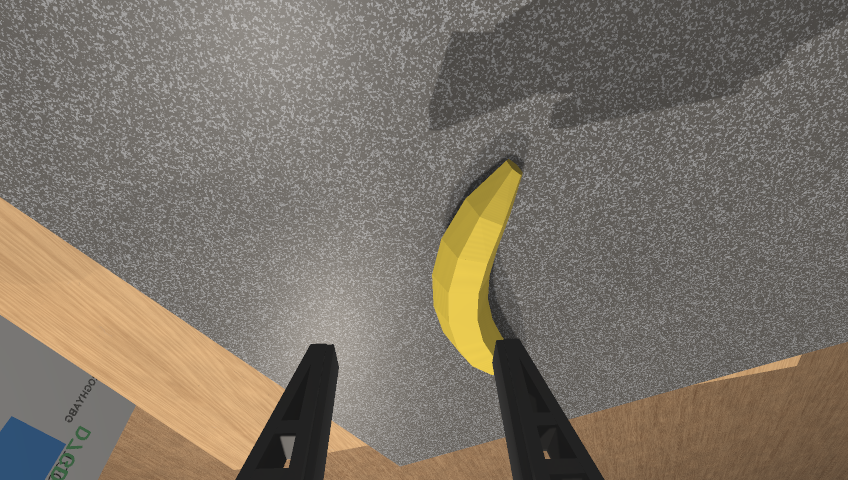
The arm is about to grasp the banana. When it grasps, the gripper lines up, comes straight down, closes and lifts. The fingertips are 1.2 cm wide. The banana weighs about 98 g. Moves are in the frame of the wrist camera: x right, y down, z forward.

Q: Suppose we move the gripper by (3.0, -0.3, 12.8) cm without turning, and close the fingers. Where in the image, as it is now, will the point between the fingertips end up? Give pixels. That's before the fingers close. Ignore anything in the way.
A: (470, 292)

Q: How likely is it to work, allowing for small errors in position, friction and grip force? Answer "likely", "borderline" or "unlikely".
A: borderline
